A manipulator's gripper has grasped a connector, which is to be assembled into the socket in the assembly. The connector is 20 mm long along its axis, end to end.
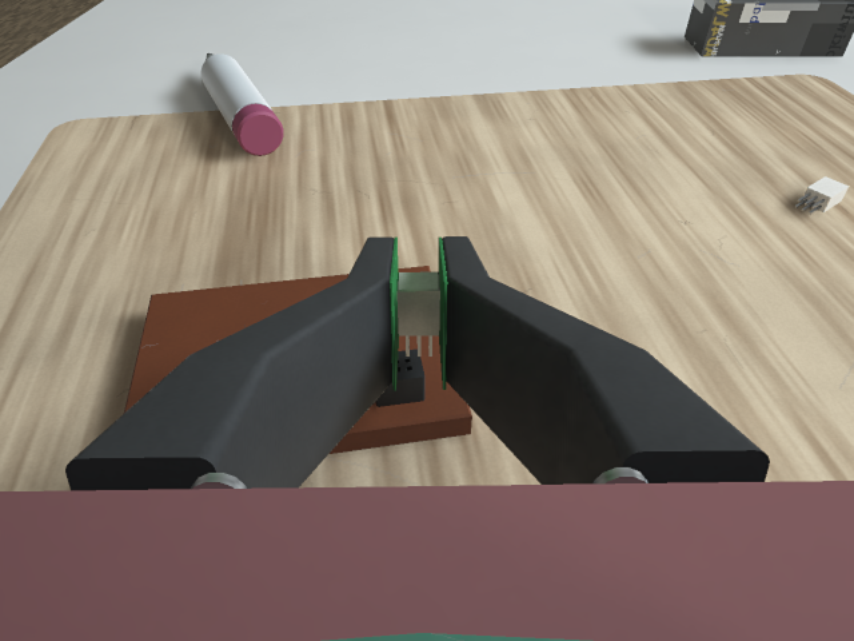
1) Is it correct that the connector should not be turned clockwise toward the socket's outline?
Yes
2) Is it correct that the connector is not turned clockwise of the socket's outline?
No
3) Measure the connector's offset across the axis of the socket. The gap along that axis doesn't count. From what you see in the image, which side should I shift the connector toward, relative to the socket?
The left
